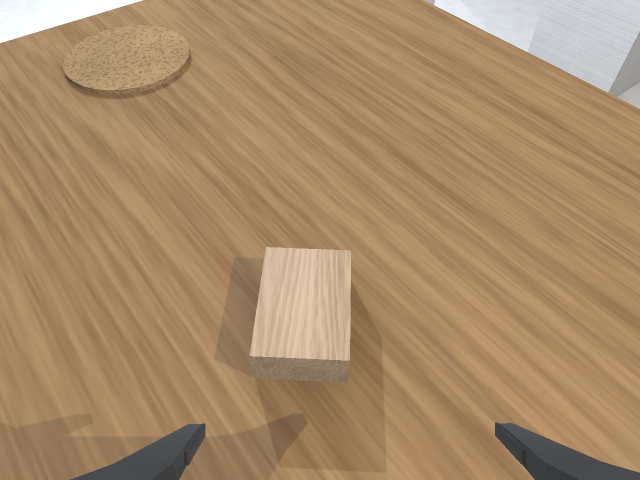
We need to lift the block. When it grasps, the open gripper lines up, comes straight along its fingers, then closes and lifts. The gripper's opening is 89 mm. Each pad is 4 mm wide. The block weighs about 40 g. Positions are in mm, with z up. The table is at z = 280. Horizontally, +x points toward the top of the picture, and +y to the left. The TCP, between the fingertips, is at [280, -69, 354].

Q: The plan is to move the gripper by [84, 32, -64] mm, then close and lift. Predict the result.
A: It's held firmly, and lifts cleanly.
